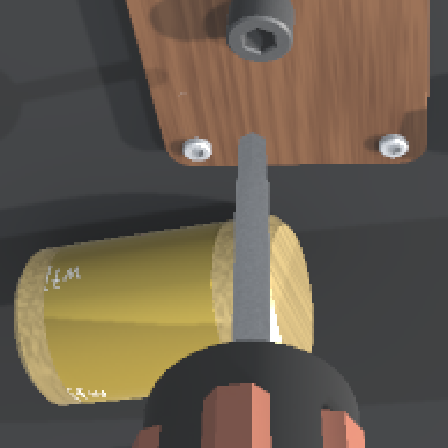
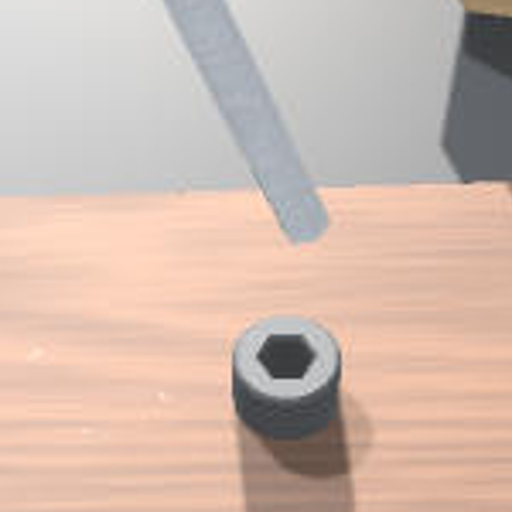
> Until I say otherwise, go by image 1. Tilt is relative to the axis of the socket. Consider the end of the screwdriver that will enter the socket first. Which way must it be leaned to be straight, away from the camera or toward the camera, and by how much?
Toward the camera, 20°
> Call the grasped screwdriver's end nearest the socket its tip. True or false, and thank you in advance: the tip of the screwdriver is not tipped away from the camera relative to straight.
False
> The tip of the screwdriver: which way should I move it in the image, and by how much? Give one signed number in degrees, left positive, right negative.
-2°
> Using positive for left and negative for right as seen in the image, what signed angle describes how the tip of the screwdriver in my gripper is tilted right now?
2°
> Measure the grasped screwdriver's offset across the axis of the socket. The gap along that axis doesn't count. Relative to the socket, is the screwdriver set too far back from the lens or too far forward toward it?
Too far back from the lens, 1.5 mm.
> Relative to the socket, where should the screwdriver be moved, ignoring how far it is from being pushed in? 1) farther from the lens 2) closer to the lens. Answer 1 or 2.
2
